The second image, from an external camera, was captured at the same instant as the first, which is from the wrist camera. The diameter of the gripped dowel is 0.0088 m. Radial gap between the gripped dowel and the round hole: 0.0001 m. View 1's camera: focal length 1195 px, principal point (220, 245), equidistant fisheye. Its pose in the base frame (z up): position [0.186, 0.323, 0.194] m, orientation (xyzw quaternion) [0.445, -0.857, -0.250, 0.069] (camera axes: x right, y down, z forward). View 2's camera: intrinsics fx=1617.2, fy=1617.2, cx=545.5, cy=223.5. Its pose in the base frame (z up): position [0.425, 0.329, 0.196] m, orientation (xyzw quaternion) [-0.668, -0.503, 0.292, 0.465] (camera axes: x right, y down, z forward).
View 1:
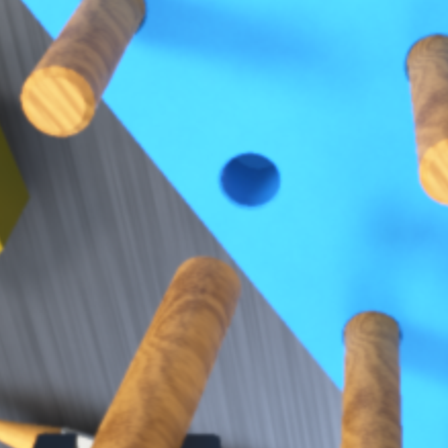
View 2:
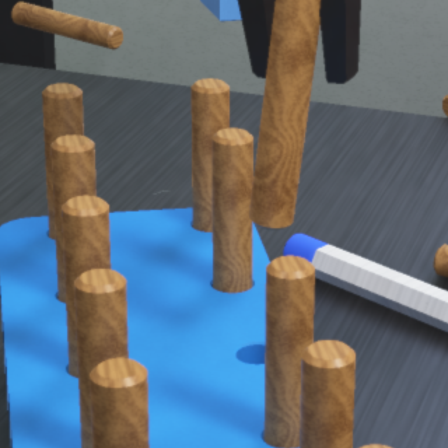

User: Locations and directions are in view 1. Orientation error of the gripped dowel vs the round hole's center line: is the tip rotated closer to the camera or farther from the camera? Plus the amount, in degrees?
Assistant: closer, 1 degree
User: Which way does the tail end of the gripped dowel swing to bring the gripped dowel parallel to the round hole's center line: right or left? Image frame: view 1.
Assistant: right
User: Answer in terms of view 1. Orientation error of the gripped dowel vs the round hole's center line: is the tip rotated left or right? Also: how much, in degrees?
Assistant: right, 6 degrees
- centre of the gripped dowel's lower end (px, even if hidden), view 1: (209, 282)
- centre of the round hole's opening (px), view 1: (250, 181)
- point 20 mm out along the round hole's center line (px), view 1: (238, 246)
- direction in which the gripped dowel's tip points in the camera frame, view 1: [0.22, -0.49, 0.85]
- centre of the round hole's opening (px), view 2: (257, 352)
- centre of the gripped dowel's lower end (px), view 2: (270, 222)
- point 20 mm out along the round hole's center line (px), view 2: (258, 265)
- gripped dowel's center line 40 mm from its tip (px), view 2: (295, 34)
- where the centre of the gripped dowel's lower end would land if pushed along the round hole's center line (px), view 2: (269, 356)
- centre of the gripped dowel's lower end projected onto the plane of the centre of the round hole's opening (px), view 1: (232, 178)
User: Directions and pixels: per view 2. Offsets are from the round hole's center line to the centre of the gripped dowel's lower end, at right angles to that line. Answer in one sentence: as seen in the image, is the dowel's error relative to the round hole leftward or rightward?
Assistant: Its error is rightward.
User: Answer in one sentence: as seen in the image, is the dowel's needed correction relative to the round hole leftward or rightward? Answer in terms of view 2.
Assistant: Its needed correction is leftward.
